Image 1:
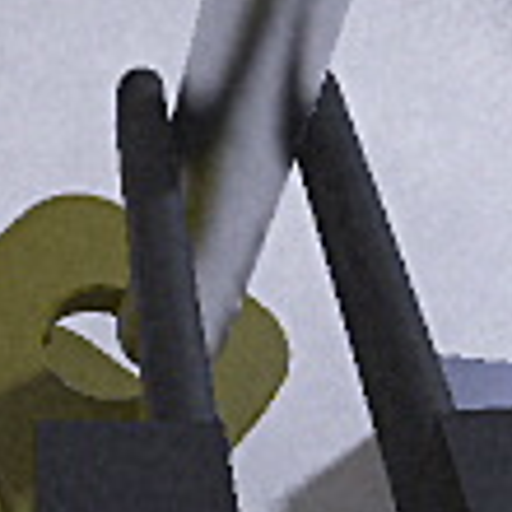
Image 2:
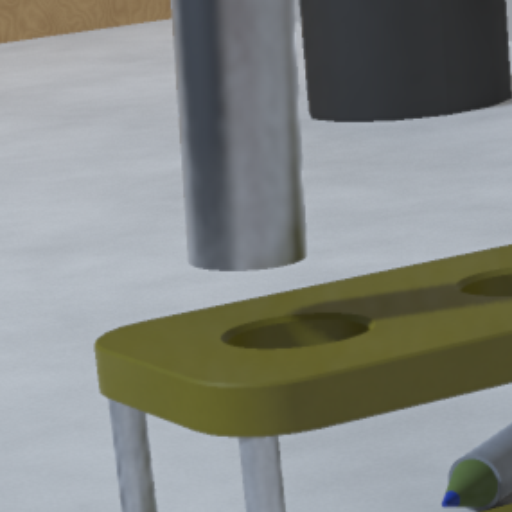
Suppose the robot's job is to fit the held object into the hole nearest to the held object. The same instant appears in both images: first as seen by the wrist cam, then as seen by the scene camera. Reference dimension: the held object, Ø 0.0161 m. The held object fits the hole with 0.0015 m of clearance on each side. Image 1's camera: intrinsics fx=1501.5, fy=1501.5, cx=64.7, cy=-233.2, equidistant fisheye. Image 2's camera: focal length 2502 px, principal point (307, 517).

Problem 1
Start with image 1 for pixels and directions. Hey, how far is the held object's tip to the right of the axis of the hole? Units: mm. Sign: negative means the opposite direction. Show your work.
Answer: Tip at (171, 332), hole at (106, 341)
Gap along the axis ≈ 9.2 mm
Pushed straight in, it lands at (157, 364)
Its miss has a component of 56.2 px to the right
Scale that way ≈ 6.69 px/mm
Offset = 56.2 / 6.69 = 8.4 mm
So: 8.4
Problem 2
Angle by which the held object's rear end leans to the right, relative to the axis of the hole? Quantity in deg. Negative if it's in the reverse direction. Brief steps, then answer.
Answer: Tip at (171, 332)
50 mm back along its center line: (241, 112)
If it were straight, that would be at (261, 114)
The difference has a component of 19.1 px to the left
At about 8.29 px/mm, that's 19.1 / 8.29 = 2.3 mm
Its rear end leans asin(2.3 / 50) = 3° that way, so its tip points to the right
So: -3
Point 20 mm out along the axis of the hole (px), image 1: (132, 268)
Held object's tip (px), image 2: (247, 258)
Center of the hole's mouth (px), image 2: (297, 330)
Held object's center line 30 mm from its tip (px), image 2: (234, 32)
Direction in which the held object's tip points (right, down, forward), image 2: [0.05, 0.95, 0.31]
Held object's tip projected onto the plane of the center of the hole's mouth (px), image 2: (254, 324)
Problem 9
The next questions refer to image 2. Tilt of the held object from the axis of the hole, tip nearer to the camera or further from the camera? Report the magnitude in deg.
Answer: Further, 1°
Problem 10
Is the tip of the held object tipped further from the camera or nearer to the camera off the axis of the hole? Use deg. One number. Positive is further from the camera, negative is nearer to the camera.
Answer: 1
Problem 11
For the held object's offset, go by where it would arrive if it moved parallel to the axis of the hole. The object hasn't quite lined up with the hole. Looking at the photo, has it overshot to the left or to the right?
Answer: It has overshot to the left.
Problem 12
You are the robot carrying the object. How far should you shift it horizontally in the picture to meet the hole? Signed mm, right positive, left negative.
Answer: +5.7 mm
